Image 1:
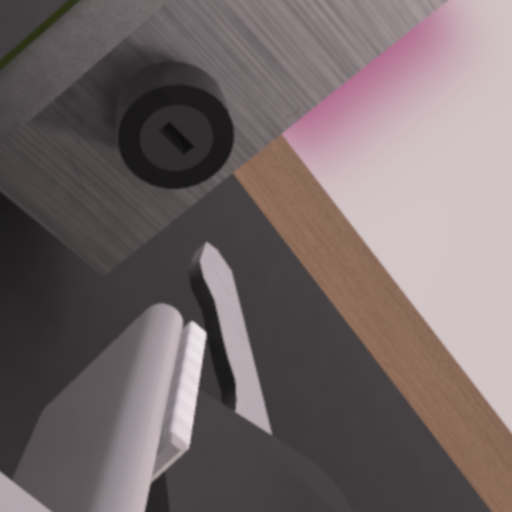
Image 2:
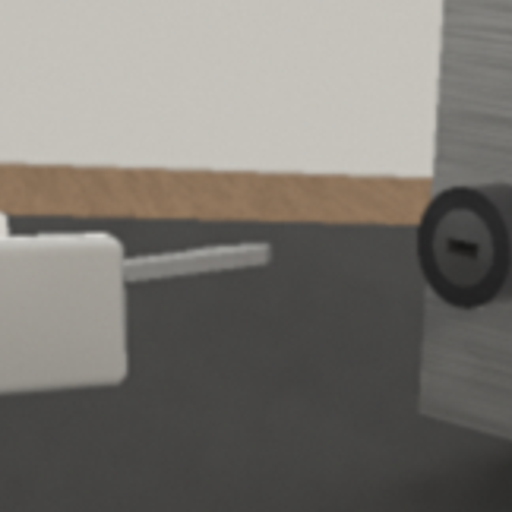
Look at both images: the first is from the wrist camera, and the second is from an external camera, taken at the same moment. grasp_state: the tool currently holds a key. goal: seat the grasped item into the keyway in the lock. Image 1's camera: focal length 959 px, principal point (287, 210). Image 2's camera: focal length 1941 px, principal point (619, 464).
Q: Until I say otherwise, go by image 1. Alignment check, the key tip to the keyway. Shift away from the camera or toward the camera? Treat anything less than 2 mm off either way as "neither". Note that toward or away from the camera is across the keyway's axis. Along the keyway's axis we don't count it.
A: away
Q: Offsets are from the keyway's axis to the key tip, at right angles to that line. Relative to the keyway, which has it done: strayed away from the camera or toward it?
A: toward
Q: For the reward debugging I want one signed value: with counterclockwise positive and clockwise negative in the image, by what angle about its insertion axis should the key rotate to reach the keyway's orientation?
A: -6°
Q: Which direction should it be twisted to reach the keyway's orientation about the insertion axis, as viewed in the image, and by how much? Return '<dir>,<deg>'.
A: clockwise,6
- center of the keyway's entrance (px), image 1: (176, 138)
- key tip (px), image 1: (205, 250)
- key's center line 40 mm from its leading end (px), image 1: (255, 483)
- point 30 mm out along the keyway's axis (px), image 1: (196, 234)
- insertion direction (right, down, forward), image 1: [-0.19, -0.51, 0.84]
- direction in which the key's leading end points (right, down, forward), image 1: [-0.19, -0.51, 0.84]
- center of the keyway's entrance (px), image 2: (462, 248)
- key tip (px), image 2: (265, 252)
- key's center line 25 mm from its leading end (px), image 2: (126, 269)
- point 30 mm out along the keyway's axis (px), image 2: (328, 266)
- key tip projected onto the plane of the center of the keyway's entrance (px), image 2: (450, 229)
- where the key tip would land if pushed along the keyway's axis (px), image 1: (177, 118)
